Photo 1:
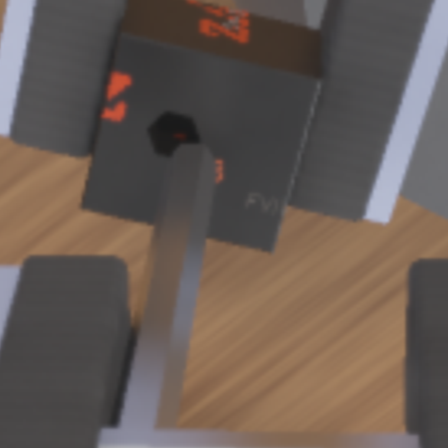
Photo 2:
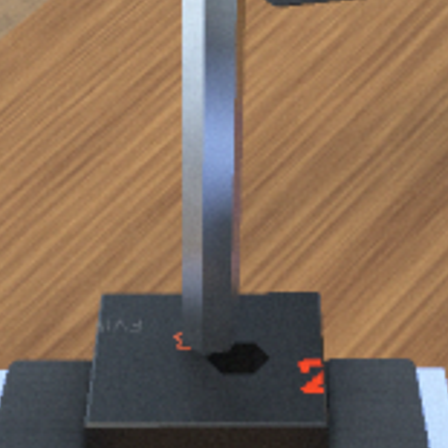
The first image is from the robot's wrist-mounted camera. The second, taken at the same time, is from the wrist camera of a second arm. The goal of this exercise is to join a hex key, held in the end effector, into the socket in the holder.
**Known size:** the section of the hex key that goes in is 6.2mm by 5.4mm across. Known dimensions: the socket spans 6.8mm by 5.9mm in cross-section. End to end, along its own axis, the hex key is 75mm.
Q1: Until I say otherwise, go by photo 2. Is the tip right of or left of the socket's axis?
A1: left
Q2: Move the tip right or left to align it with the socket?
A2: right
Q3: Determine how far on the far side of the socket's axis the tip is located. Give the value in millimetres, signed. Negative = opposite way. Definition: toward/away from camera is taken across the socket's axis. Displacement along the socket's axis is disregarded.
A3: 3
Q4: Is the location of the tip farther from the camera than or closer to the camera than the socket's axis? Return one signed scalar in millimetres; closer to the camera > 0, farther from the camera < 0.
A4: -3
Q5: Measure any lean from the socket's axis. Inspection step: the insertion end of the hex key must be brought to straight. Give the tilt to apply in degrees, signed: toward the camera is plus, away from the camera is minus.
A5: 2°
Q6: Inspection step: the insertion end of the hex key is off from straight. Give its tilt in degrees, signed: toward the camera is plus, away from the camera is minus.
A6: -2°
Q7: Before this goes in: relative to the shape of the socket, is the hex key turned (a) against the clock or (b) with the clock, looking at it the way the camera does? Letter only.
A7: a
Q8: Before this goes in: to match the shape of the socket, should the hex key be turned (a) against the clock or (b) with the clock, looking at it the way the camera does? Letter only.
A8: b
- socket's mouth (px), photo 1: [174, 135]
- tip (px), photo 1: [192, 163]
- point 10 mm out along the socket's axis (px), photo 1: [168, 169]
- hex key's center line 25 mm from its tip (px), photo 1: [176, 247]
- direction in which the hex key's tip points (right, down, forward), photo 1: [0.05, -0.39, 0.92]
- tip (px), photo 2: [210, 340]
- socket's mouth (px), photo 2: [238, 358]
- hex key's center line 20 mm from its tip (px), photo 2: [211, 184]
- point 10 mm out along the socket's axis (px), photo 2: [237, 280]
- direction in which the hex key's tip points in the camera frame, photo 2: [0.00, 0.79, 0.61]
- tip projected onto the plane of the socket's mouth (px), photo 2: [210, 342]
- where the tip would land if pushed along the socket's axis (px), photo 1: [193, 162]
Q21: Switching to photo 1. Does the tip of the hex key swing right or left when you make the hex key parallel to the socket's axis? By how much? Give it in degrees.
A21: 1 degree left
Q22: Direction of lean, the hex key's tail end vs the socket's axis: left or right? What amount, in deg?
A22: 1 degree left
